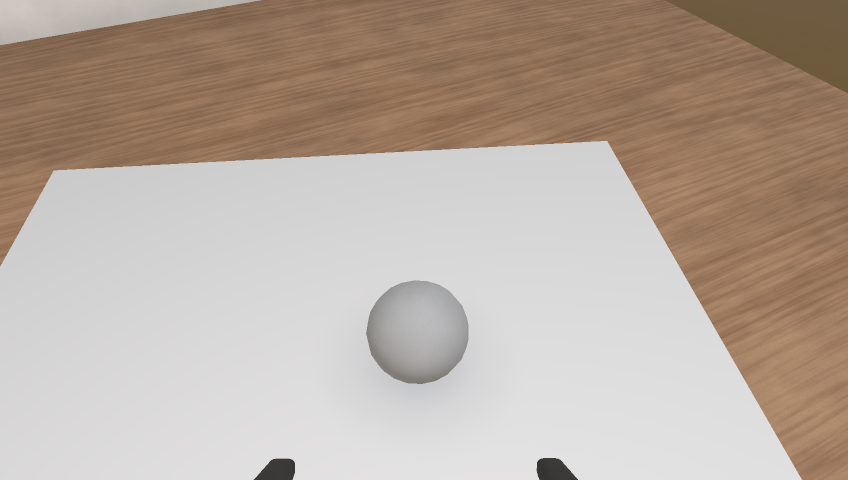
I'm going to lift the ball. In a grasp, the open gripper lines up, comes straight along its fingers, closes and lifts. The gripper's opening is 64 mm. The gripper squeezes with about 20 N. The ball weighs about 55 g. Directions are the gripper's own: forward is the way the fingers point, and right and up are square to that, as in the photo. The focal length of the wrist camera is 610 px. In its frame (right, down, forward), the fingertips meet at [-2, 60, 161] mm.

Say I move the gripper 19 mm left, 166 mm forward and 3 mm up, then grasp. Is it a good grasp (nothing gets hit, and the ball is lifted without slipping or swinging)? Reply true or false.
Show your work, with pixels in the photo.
Open fingertips: [321, 329] and [440, 329]
Their height above the table: 35 mm
Way in: a finger hits the ball at [442, 338].
Answer: false
